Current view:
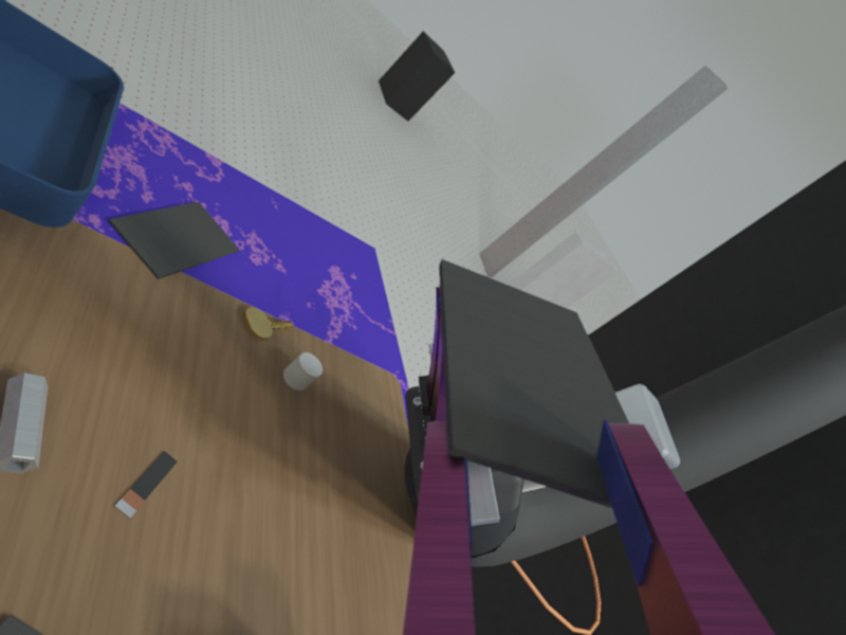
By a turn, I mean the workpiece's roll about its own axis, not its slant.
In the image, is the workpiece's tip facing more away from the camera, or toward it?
away
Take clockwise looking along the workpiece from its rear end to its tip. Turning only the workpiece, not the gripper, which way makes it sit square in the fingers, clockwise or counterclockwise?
counterclockwise
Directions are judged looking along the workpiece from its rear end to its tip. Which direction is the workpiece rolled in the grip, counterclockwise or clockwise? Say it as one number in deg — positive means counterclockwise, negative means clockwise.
-23
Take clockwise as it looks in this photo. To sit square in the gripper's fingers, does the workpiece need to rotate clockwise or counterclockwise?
counterclockwise
